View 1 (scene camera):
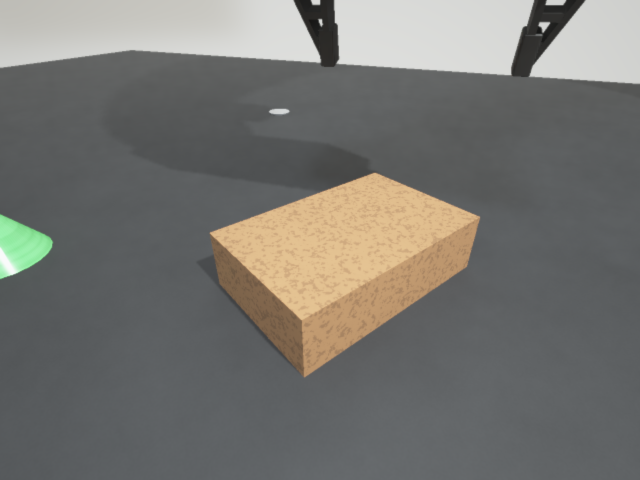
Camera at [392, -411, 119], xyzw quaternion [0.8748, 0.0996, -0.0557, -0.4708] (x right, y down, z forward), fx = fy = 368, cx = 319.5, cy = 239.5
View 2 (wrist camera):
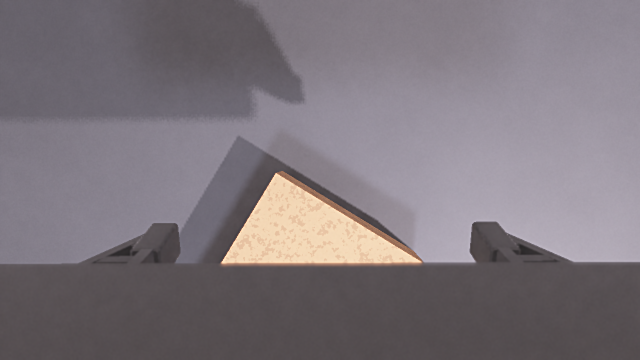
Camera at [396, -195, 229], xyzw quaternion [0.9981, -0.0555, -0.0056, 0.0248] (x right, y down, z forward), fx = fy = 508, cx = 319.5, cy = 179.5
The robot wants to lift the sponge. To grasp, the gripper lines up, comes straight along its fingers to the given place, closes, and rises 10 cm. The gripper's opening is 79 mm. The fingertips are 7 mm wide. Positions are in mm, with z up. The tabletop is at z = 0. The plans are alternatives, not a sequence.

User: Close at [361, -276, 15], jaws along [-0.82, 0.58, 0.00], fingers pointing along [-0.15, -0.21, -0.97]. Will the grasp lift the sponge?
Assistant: Yes

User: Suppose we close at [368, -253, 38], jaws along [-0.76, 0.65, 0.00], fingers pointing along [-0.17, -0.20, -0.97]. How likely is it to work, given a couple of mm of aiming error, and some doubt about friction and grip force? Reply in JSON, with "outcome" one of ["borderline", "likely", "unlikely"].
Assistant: {"outcome": "unlikely"}

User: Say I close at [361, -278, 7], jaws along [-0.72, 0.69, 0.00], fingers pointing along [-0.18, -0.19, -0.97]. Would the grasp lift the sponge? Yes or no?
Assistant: Yes

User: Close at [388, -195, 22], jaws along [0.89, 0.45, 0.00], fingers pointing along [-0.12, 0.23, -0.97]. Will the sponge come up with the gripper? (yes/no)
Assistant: no

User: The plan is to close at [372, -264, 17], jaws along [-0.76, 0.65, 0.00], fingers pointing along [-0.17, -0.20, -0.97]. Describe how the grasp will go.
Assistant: It's held firmly, and lifts cleanly.

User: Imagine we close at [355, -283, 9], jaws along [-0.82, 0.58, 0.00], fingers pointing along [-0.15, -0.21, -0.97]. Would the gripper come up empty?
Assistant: No.

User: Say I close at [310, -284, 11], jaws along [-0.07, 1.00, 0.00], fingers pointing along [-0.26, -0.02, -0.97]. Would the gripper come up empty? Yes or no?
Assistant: Yes

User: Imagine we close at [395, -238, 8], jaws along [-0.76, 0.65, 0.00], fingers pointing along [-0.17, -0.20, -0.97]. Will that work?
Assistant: Yes

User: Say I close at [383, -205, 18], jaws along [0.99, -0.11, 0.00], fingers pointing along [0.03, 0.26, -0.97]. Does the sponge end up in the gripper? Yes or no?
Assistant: No

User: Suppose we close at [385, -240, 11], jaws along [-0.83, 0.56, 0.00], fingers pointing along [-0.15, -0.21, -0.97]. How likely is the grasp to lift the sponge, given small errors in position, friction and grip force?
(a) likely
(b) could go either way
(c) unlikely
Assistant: b

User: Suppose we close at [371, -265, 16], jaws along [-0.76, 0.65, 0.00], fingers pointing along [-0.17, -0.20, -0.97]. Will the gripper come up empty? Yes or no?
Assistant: No
